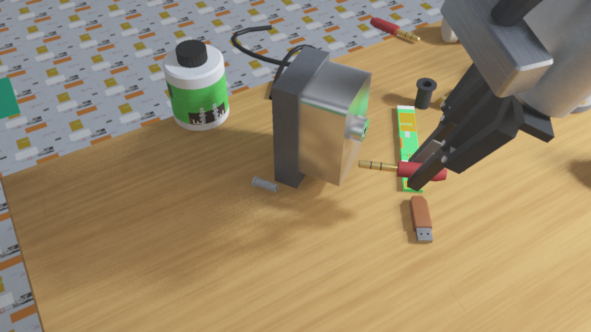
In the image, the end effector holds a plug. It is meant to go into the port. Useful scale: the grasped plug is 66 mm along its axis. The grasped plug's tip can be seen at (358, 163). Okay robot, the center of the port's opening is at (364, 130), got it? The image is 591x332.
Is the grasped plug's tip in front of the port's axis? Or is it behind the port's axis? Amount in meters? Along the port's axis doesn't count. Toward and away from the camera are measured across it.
Can't tell exactly from this view: somewhere between 0.0100 m in front and 0.0080 m behind. I'd look again from closer, or from another side.
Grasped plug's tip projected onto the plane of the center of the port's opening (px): (353, 161)
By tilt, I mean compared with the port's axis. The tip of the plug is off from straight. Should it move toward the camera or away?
away
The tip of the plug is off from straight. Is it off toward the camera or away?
toward
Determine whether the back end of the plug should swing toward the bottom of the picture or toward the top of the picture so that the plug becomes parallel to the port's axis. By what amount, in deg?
11 degrees down
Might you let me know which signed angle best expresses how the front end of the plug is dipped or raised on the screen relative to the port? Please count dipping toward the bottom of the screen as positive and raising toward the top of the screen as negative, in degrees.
+11°
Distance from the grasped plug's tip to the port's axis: 0.0261 m
